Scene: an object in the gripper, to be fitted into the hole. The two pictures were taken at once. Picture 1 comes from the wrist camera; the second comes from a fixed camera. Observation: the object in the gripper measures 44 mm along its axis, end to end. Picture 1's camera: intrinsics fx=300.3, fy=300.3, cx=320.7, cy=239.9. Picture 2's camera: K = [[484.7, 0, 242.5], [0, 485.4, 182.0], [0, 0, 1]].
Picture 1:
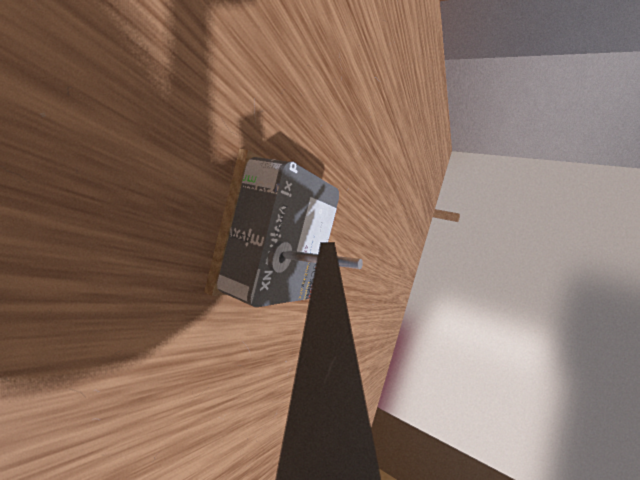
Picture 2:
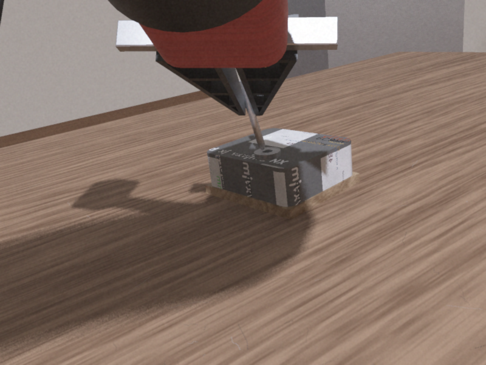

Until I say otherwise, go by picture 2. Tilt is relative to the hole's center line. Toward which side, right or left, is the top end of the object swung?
left
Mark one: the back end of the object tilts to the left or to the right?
left
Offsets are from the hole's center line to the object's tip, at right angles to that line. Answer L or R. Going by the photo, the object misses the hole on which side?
L
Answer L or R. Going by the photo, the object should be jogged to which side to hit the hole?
R
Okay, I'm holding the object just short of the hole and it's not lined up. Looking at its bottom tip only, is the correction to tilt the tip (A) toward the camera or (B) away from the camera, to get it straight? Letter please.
B
